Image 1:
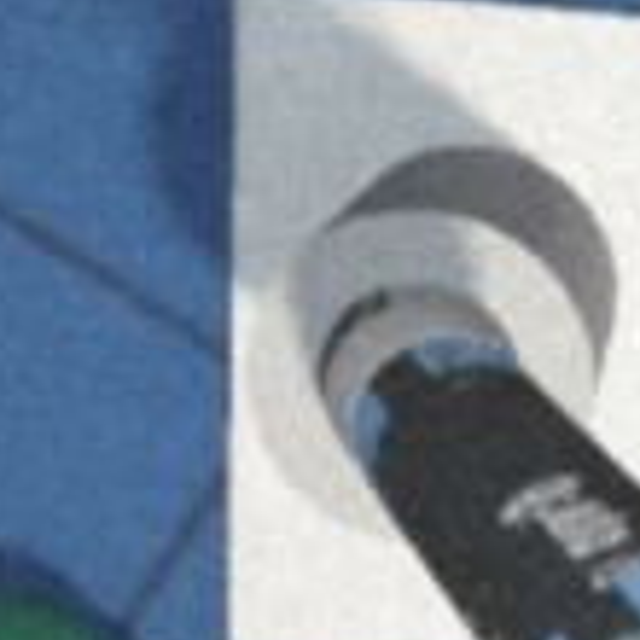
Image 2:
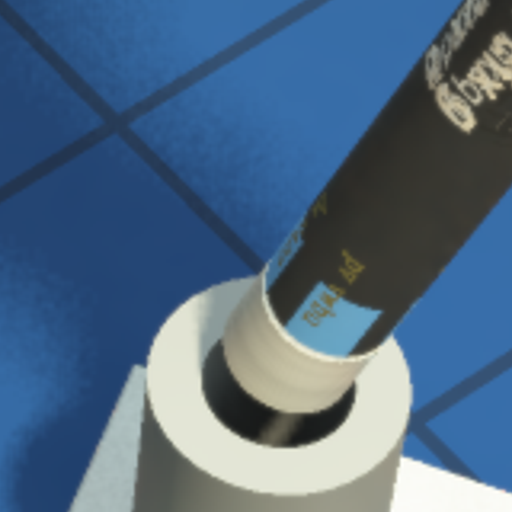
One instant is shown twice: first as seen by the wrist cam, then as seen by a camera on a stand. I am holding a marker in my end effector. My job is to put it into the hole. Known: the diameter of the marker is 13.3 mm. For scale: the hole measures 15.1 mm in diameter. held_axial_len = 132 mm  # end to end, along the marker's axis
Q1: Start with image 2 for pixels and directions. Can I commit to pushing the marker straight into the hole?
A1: Not yet. Tilt the marker's tail end 16° left and 3° farther from the camera, pivoting on its leading end. Then slide it straight in.
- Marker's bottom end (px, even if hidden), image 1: (416, 391)
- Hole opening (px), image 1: (421, 381)
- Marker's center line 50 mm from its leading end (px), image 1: (564, 567)
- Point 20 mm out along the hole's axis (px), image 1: (388, 438)
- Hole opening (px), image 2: (278, 383)
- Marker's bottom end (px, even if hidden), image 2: (284, 356)
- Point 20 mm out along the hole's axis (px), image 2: (295, 269)
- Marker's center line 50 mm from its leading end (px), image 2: (477, 107)
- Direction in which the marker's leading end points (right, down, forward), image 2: [-0.16, 0.52, 0.84]
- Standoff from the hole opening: 4.7 mm
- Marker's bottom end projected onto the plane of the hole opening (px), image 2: (280, 382)
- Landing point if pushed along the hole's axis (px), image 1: (423, 379)
